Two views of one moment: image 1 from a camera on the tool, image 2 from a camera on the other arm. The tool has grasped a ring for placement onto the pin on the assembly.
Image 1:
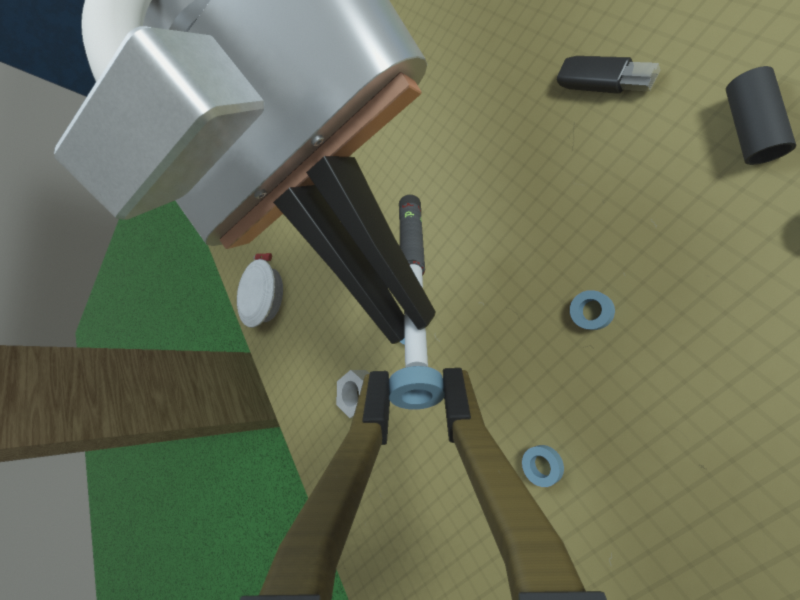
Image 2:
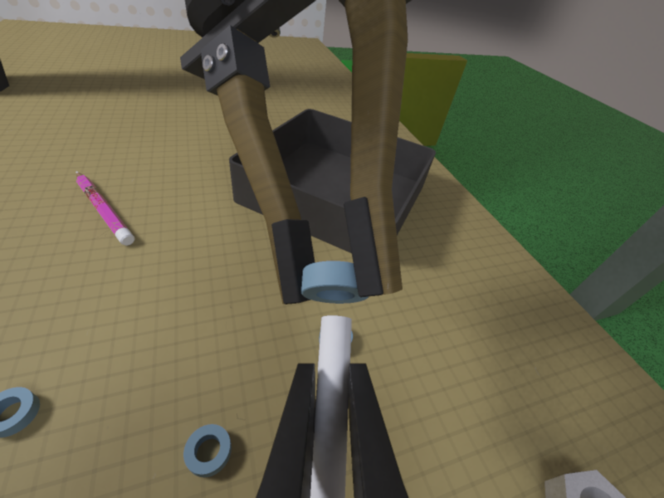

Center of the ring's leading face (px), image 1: (415, 379)
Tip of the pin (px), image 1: (416, 367)
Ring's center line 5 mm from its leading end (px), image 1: (416, 391)
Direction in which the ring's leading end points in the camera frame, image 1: [-0.04, -0.75, 0.66]
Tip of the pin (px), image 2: (336, 318)
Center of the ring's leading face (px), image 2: (335, 295)
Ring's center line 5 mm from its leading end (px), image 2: (336, 280)
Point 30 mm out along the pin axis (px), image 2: (341, 230)
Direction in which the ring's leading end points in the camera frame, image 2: [-0.04, 0.92, -0.39]
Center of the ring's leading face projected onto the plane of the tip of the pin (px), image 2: (334, 317)
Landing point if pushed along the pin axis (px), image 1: (415, 365)

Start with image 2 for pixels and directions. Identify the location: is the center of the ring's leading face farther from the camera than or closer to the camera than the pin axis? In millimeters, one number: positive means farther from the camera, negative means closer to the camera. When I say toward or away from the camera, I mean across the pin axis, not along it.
-2

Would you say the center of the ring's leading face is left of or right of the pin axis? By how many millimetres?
1 mm left

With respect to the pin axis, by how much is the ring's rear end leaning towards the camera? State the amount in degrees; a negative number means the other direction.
-1
